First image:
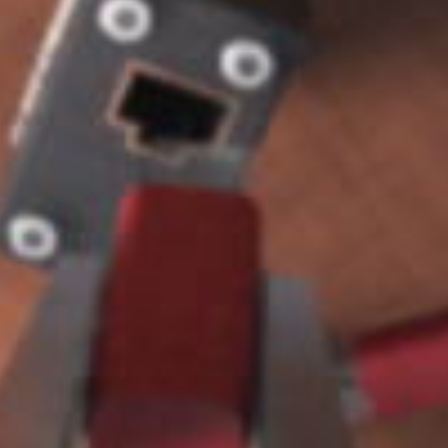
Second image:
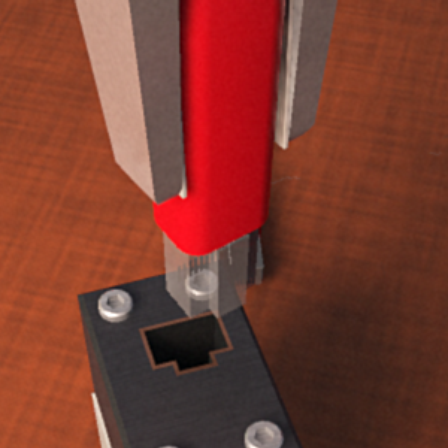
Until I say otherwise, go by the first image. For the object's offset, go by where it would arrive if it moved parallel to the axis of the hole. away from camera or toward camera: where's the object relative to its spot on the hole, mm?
away from camera, 1.3 mm

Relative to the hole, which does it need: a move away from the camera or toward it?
toward

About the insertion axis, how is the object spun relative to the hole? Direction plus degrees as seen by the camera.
CCW 16°

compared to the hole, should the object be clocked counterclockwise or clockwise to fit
clockwise

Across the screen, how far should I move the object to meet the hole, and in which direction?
3.8 mm to the left

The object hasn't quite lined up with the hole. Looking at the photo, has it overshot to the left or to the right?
It has overshot to the right.
